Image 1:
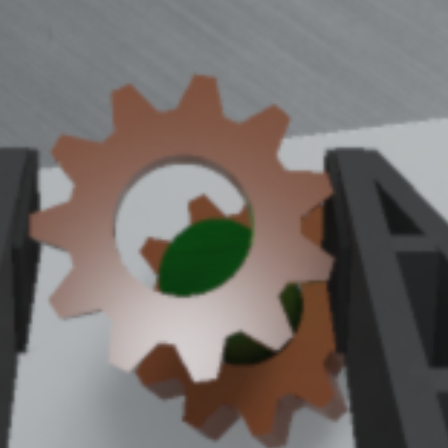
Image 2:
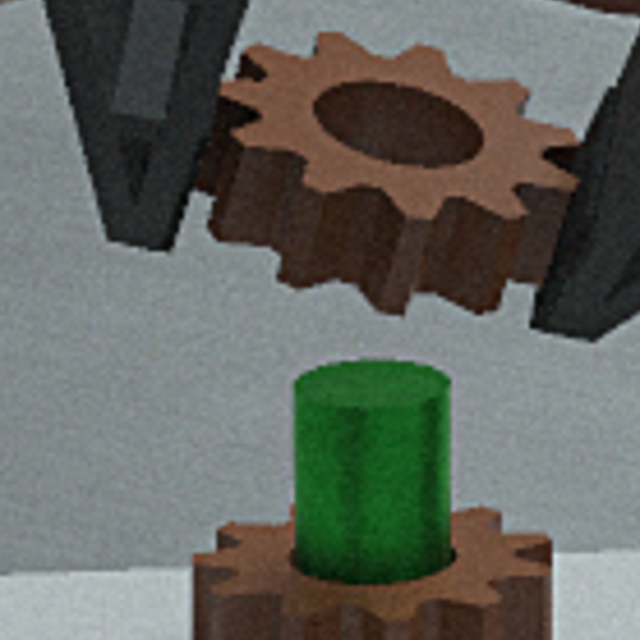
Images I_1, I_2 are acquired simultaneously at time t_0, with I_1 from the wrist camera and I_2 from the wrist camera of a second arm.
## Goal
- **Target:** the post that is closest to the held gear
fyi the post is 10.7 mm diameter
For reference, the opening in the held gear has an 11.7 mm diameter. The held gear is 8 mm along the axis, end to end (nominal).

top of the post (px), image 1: (214, 274)
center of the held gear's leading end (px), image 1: (183, 231)
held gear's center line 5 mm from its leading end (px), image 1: (183, 227)
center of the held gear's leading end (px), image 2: (371, 219)
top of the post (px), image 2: (371, 383)
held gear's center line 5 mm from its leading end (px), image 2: (389, 156)
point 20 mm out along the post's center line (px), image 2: (369, 102)
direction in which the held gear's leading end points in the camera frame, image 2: [-0.13, 0.78, 0.62]
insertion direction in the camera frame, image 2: [0.08, 0.91, 0.40]
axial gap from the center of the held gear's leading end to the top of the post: 11.5 mm
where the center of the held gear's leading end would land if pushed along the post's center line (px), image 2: (371, 379)
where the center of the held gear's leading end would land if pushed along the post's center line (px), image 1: (214, 265)
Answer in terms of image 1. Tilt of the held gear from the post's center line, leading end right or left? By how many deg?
left, 14.2°
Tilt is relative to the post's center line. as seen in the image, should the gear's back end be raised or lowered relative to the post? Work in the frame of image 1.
it should be raised.
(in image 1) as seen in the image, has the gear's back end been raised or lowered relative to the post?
it's been lowered.
